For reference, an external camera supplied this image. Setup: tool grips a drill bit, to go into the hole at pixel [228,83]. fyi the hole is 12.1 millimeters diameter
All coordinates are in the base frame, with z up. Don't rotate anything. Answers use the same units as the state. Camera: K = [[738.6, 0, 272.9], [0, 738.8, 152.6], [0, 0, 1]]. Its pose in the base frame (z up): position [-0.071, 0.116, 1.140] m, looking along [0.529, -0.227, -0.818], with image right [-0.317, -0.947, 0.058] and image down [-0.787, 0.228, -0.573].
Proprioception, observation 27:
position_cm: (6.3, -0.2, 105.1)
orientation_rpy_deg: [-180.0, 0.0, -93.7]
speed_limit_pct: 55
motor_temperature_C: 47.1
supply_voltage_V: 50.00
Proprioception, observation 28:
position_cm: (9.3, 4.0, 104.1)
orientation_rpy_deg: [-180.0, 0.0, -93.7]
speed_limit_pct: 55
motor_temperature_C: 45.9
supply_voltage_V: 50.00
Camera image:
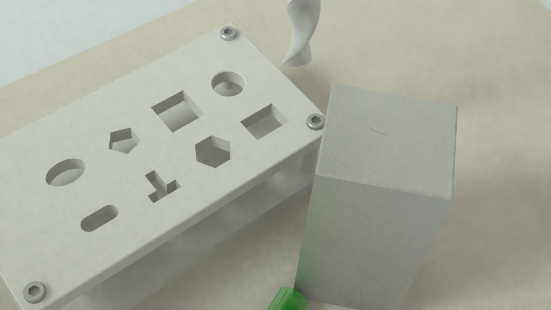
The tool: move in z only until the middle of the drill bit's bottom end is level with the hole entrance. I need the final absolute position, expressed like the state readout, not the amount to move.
(9.3, 4.0, 103.0)
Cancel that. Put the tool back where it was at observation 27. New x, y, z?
(6.3, -0.2, 105.1)
